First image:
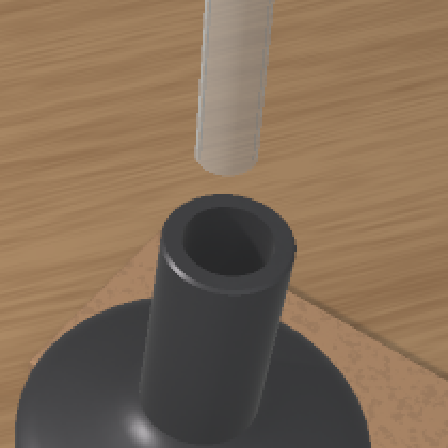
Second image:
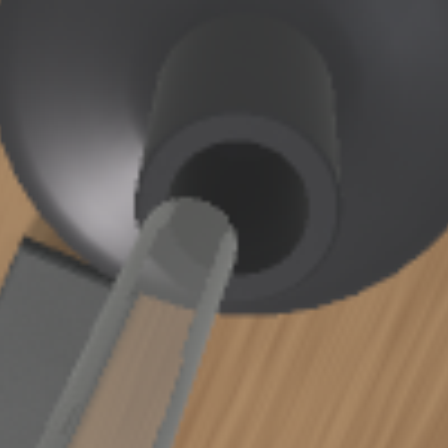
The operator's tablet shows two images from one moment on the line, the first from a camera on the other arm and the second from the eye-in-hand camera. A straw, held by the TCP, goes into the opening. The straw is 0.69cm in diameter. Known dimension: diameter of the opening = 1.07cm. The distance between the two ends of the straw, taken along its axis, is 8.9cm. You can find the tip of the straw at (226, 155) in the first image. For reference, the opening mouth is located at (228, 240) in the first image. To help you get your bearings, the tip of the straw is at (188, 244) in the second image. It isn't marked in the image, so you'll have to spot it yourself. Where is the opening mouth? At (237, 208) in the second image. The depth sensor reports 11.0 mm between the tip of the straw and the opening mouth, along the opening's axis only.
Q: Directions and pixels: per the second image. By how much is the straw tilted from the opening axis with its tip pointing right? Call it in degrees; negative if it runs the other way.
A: 5

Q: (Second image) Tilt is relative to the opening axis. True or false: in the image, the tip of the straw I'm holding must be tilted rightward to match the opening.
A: False

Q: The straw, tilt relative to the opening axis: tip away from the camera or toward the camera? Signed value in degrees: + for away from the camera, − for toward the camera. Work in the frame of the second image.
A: 0
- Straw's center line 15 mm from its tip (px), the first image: (235, 47)
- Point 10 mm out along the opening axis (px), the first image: (239, 181)
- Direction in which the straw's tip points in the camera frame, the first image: [0.09, 0.67, 0.74]
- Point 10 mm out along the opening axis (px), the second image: (234, 252)
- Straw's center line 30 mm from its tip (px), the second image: (120, 410)
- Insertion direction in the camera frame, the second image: [0.14, -0.28, 0.95]
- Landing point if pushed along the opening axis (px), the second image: (193, 196)
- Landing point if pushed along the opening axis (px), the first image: (214, 220)

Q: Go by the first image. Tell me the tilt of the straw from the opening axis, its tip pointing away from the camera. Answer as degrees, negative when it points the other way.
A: -3

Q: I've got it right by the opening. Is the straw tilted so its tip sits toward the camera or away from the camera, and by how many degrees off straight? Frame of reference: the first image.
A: Tip toward the camera, 3°
